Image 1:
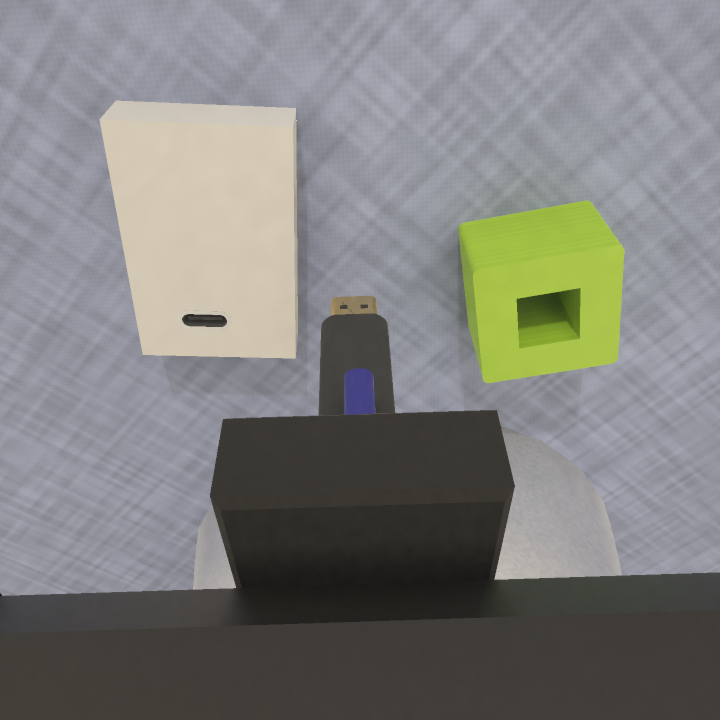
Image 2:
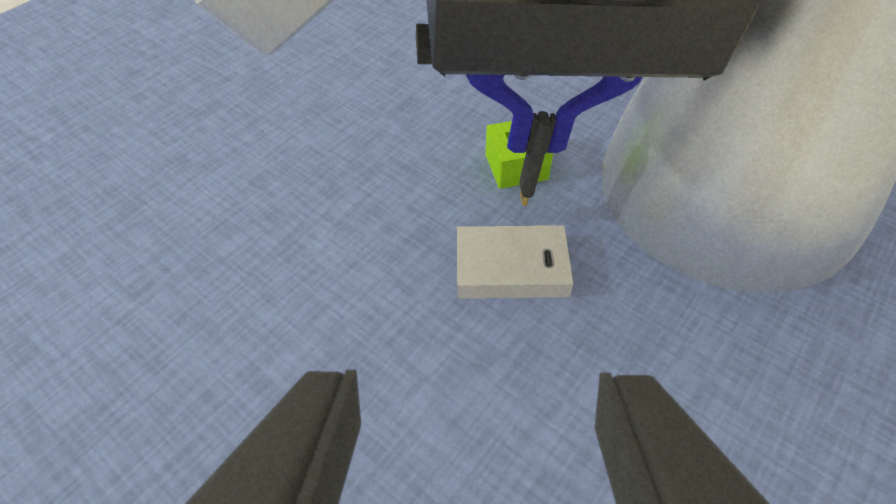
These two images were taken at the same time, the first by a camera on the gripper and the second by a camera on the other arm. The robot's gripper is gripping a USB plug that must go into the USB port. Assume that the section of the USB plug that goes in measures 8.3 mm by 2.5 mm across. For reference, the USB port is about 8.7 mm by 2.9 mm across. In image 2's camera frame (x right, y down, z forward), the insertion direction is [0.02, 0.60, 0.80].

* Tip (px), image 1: (353,300)
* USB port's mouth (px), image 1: (204,320)
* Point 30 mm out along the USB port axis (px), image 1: (174,426)
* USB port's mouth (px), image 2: (548,258)
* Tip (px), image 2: (523,199)
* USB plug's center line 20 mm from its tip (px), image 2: (531,167)
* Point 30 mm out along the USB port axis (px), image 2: (557,211)
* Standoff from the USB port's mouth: 4.9 mm
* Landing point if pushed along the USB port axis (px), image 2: (522,206)
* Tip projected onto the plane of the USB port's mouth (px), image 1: (353,287)
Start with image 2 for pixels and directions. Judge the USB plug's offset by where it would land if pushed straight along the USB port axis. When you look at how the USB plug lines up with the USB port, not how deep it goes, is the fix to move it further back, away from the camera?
No
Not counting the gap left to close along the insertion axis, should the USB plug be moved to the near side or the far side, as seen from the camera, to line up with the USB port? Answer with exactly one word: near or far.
near
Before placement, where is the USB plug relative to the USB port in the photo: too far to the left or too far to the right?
It's too far to the left.
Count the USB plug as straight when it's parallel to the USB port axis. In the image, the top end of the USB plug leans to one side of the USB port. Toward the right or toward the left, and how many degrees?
Toward the right, 5°
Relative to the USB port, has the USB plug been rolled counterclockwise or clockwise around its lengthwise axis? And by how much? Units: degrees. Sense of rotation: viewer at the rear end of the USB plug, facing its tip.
4 deg counterclockwise
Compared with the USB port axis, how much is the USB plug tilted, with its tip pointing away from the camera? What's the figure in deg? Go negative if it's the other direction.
-1
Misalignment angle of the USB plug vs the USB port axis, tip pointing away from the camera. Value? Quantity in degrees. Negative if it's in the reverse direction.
-1
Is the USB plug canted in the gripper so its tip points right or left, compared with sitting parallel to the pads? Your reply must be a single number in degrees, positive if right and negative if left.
0
